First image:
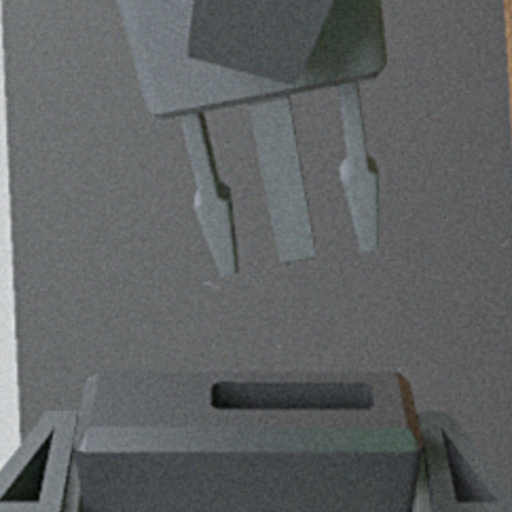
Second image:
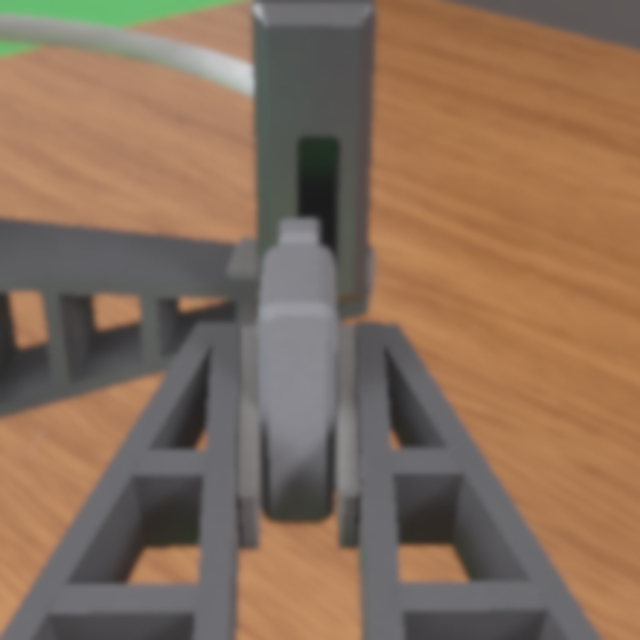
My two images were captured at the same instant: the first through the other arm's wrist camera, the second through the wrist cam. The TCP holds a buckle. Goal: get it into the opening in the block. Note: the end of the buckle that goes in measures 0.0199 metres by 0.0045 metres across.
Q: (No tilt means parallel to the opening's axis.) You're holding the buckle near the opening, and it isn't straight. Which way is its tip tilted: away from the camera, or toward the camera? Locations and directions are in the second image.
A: away
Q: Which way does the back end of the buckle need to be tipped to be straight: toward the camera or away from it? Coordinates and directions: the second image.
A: The back end needs to be tipped away from the camera.
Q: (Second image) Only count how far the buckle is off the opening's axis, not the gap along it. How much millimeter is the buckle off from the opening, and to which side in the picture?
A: 2.5 mm to the left
